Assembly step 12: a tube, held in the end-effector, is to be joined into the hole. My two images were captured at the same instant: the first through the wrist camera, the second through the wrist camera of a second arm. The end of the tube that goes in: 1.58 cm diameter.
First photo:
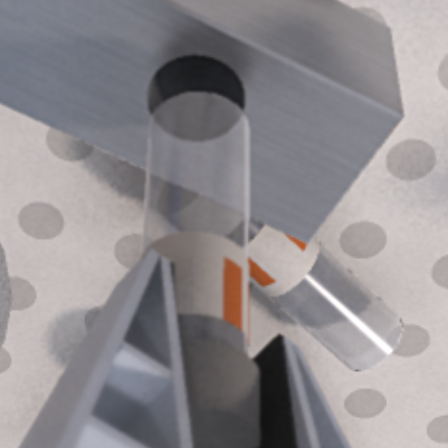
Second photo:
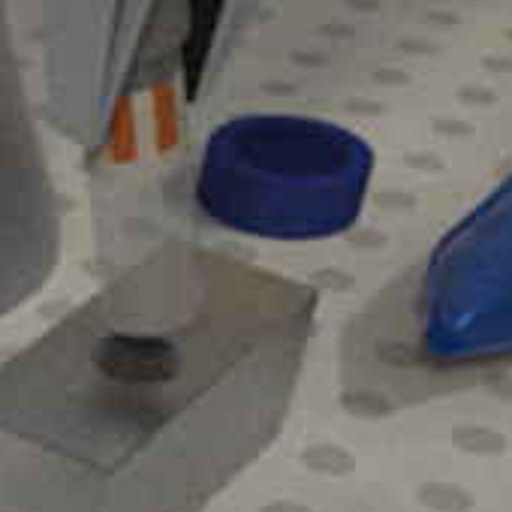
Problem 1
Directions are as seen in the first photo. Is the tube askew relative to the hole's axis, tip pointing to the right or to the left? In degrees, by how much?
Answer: 2.3° left

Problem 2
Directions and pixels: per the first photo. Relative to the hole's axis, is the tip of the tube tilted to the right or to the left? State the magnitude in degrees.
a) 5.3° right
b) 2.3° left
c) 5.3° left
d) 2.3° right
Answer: b

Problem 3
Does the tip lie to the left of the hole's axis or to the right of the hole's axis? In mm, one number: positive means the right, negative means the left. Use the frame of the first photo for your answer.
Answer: 1

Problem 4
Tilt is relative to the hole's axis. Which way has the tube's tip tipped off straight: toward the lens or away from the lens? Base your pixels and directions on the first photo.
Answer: Toward the lens, by 14.7°.

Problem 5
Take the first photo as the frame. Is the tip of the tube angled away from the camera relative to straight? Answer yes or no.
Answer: no

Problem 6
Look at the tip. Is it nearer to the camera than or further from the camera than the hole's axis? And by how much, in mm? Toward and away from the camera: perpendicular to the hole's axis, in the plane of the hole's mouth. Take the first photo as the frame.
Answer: 1 mm nearer

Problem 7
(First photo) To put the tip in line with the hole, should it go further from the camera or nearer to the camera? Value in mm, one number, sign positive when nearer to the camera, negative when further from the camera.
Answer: -1
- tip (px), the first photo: (199, 123)
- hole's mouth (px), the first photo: (196, 99)
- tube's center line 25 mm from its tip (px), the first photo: (195, 246)
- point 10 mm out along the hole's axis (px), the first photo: (193, 131)
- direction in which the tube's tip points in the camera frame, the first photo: [0.04, -0.83, 0.56]
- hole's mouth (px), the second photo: (137, 357)
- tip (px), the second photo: (153, 314)
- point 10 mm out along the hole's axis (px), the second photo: (148, 306)
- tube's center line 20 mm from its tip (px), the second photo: (141, 206)
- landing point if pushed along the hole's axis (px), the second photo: (143, 361)
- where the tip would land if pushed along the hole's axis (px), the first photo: (201, 94)

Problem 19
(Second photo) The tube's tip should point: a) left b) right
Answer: a
